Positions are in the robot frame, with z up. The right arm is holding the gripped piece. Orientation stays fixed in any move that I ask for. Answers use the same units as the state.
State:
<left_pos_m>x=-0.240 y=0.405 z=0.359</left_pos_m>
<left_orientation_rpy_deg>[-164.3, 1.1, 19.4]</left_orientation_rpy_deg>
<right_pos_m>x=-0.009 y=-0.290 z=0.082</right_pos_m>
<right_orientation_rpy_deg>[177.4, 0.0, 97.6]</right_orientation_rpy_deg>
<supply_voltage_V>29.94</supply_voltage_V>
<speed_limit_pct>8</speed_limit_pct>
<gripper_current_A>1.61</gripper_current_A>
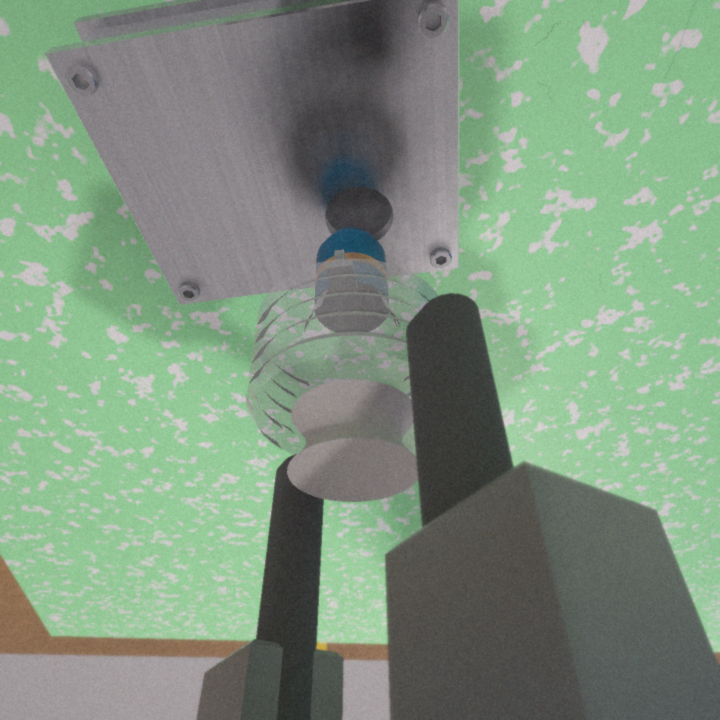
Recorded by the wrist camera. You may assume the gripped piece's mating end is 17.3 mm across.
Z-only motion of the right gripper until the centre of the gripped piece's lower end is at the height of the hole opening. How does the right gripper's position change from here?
x=0.000 y=0.000 z=-0.010
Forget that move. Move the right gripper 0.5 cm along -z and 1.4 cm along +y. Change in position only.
x=0.000 y=0.014 z=-0.005
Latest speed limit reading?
8%
